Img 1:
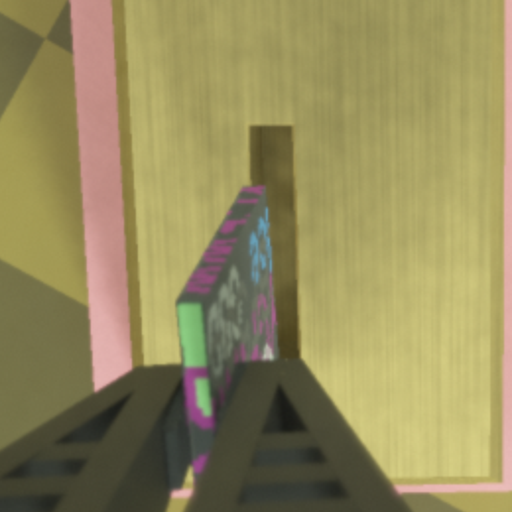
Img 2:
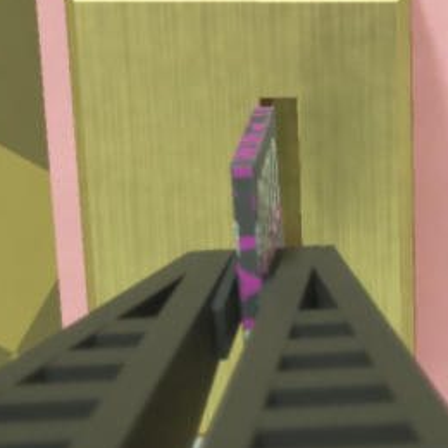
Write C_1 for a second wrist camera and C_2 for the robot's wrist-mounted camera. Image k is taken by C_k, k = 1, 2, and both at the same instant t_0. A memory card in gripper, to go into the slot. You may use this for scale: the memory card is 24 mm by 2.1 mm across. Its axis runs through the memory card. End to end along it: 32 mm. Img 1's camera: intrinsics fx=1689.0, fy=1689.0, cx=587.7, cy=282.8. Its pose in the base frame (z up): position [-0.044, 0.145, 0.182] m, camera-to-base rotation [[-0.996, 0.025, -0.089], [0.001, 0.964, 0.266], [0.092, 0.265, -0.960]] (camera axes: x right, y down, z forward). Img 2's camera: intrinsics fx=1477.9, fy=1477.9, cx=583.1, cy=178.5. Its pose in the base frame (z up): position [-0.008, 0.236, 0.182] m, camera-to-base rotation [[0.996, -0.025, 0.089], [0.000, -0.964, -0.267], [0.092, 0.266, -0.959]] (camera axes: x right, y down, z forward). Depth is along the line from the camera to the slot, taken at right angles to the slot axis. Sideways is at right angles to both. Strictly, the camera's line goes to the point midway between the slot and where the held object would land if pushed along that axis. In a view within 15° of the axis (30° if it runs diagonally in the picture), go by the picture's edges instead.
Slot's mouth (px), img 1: (274, 254)
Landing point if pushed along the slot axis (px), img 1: (273, 278)
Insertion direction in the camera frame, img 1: [-0.09, -0.27, 0.96]
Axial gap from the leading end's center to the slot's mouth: 10.6 mm
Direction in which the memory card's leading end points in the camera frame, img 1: [-0.03, -0.33, 0.95]
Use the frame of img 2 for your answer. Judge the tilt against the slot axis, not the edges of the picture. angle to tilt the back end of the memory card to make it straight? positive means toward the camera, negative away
-5°
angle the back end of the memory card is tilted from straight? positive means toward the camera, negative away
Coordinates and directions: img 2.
+5°
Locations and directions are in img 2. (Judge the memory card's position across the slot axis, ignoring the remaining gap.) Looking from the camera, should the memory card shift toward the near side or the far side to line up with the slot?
Far side
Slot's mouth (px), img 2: (282, 209)
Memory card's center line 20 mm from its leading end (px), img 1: (229, 389)
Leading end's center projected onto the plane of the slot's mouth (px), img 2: (282, 189)
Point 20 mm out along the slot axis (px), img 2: (261, 265)
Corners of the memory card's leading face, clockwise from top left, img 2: (254, 106), (274, 105), (289, 321), (269, 322)
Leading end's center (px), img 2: (272, 215)
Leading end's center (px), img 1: (264, 307)
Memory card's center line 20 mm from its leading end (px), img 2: (260, 263)
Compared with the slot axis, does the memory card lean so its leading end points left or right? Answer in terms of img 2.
Left
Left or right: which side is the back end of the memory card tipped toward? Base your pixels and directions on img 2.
Right
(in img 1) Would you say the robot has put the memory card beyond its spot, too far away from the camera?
Yes
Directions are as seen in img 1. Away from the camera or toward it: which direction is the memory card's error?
Away from the camera.
